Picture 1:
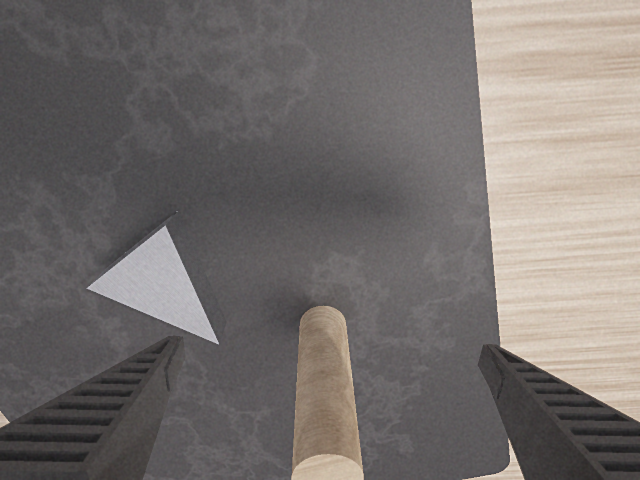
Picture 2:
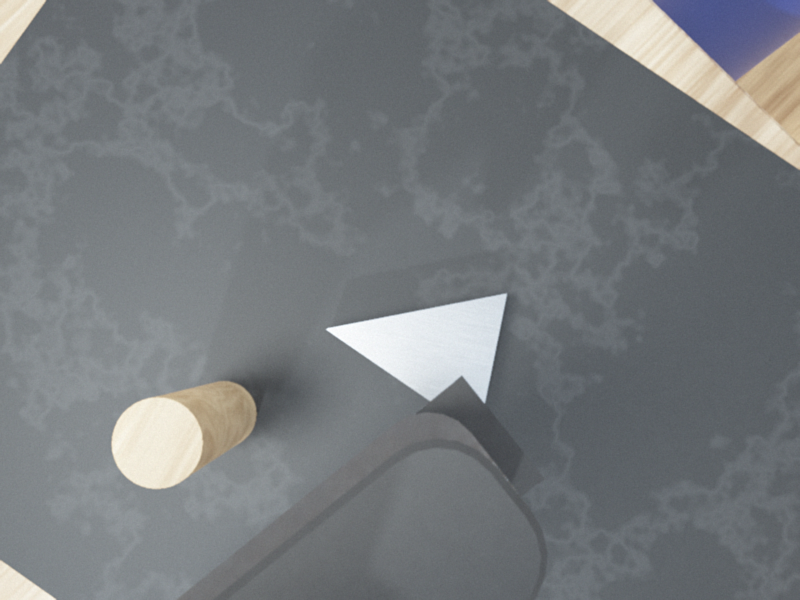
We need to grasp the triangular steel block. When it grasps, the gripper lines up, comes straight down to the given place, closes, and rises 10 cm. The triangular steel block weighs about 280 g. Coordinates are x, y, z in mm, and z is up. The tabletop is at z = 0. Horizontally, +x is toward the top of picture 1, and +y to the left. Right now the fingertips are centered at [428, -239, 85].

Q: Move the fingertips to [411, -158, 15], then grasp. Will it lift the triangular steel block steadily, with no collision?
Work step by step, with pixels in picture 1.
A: Open fingertips: [68, 282] and [266, 288]
Their height above the table: 15 mm
Way in: clear.
The fingers overlap it by 5 mm from their tips.
Width at the pads: 54 mm
Once gripped, the pads press on it about 10° from head-on.
Weight: about 280 g
Center of mass: [165, 278], 8 mm horizontally from the middle of where it's gripped
The pads can hold that.
Answer: Yes

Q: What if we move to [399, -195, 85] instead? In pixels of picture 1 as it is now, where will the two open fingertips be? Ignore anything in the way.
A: [74, 411] and [348, 417]

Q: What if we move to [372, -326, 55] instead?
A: [408, 397] and [620, 402]

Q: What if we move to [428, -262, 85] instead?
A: [252, 346] and [545, 353]
